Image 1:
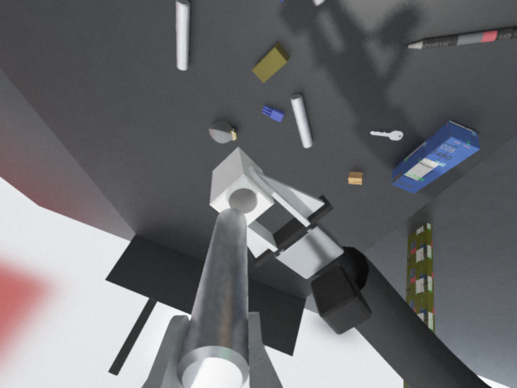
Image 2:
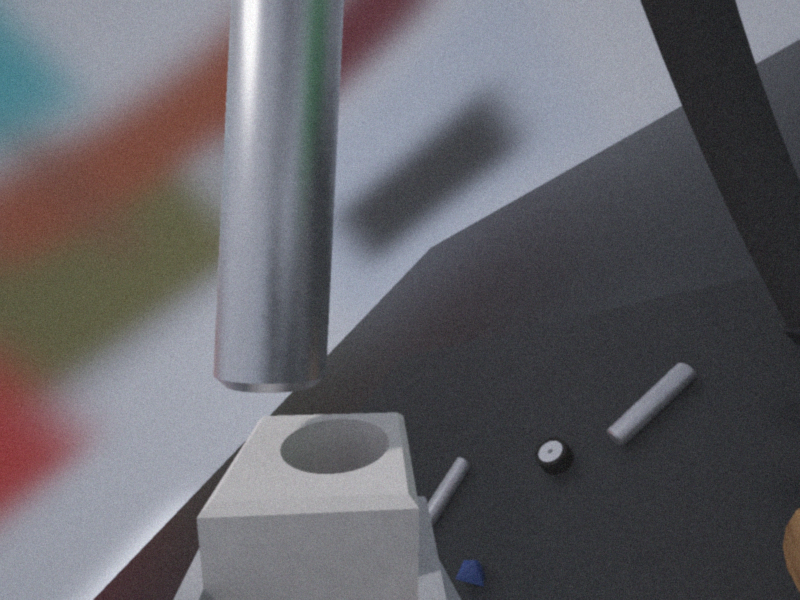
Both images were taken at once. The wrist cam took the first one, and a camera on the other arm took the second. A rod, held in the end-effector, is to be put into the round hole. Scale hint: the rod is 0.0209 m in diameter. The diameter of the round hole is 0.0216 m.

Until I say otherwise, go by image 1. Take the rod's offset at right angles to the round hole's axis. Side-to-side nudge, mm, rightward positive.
9.6 mm
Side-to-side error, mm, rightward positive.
-9.6 mm
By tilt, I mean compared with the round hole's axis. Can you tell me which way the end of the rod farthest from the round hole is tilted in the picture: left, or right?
Left
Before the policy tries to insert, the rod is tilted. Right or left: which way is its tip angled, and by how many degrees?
Right, 4 degrees
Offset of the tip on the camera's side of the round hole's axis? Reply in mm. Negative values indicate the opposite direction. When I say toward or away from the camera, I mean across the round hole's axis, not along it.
-7.5
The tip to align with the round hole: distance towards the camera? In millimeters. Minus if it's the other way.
7.5
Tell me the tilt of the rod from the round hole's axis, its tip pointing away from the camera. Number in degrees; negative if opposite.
10
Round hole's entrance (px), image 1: (243, 201)
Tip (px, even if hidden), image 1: (231, 220)
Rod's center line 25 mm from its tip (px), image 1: (229, 237)
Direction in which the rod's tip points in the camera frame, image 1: [-0.05, -0.32, 0.95]
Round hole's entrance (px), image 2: (335, 442)
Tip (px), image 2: (271, 383)
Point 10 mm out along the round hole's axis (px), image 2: (334, 396)
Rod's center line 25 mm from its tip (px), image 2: (277, 256)
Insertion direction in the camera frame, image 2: [0.00, 0.99, 0.17]
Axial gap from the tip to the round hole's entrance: 12.7 mm
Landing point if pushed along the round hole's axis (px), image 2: (274, 444)
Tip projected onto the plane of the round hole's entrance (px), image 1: (231, 211)
